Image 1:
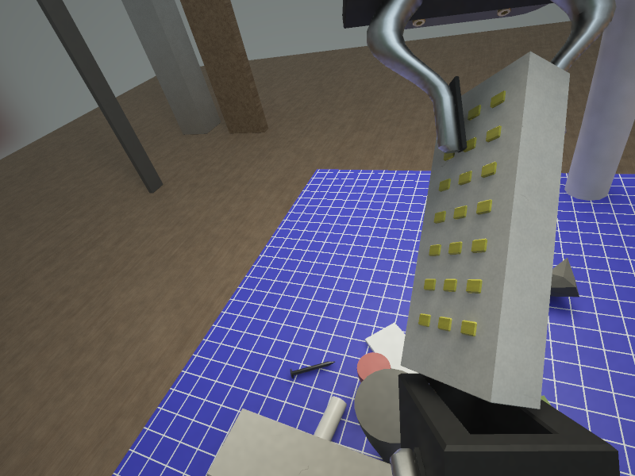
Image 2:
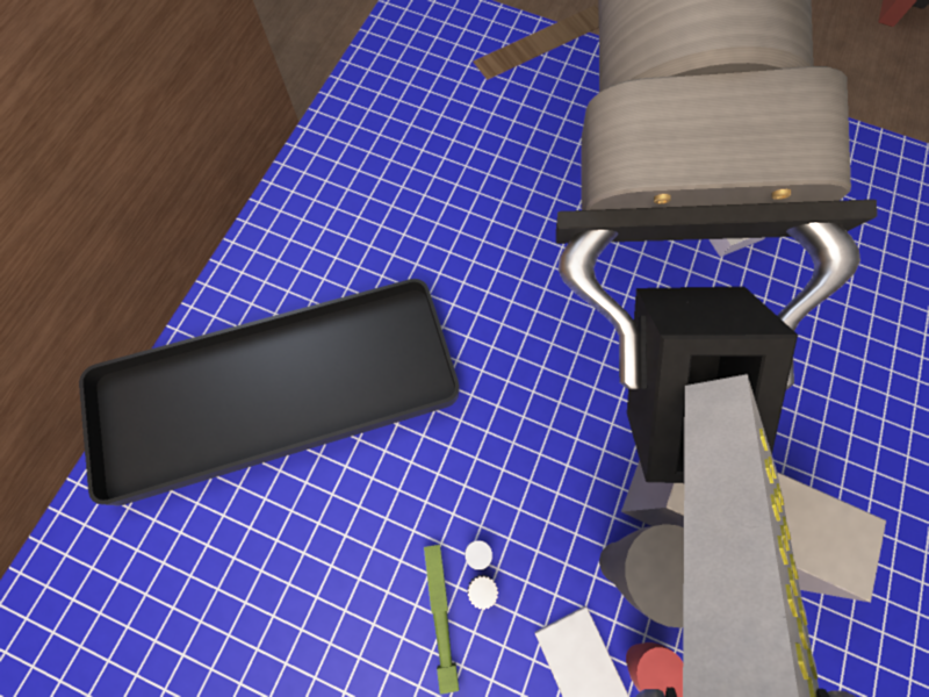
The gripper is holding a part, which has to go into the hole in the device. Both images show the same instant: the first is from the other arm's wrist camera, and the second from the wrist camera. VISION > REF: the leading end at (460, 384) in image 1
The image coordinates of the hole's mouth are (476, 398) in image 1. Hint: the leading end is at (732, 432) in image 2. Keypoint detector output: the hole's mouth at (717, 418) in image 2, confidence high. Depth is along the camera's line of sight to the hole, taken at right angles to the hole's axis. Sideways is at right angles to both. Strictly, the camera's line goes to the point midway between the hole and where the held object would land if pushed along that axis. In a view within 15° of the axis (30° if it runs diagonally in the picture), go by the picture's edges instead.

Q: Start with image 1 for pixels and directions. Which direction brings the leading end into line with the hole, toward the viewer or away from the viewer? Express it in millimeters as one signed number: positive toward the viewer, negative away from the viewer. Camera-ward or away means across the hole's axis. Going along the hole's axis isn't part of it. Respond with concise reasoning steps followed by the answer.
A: Image 1: leading end at (460, 384), hole at (476, 398)
Image 2: leading end at (732, 432), hole at (717, 418)
Let g be the gap along the axis, d the offset away from image 1's camera, and s the offset to the right in image 1
s ≈ -4.5 mm
In image 1 it looks 3.6 mm out along the axis: 0.94 g + 0.33 d + 0.01 s = 3.6
In image 2 it looks 1.8 mm across the axis (right is positive): -0.77 d - 0.64 s = 1.8
Solving: g = 3.4 mm, d = 1.4 mm
Answer: 1.4

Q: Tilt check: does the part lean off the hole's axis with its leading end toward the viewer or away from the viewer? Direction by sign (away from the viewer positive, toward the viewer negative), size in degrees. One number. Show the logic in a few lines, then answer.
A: If it were straight, the part would be seen about 72° from end-on
It's seen about 83° from end-on
Its rear end leans 83 - 72 = 11° away from the viewer, so its leading end points toward the viewer
Answer: -11

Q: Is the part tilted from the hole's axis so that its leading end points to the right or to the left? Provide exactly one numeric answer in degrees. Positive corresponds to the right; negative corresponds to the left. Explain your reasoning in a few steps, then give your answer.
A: Leading end at (460, 384)
50 mm back along its center line: (480, 228)
If it were straight, that would be at (452, 222)
The difference has a component of 27.6 px to the right
At about 3.35 px/mm, that's 27.6 / 3.35 = 8.2 mm
Its rear end leans asin(8.2 / 50) = 9° that way, so its leading end points to the left
Answer: -9

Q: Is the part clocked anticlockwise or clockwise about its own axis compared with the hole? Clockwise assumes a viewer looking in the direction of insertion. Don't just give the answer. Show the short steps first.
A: Across its leading end, its midline runs from (437, 381) to (481, 387)
Matched to the hole, that would run from (432, 378) to (487, 390)
So it's rolled about 22° anticlockwise
Answer: anticlockwise

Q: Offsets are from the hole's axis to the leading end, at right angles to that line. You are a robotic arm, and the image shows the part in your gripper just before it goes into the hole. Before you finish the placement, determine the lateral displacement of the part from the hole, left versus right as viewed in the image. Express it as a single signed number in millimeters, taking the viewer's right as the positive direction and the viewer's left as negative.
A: -4.5 mm

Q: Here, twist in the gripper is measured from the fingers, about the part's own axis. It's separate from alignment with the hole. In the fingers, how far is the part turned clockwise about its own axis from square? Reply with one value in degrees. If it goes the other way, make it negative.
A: -24
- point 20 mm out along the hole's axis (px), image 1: (473, 330)
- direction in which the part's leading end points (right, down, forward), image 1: [-0.20, 0.96, -0.18]
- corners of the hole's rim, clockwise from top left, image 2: (692, 356), (763, 356), (740, 474), (677, 472)
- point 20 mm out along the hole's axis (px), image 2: (739, 457)
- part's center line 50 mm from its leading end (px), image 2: (747, 570)
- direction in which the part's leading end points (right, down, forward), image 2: [0.33, -0.52, 0.79]
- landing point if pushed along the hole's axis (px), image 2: (729, 426)
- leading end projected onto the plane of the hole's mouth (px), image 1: (460, 395)
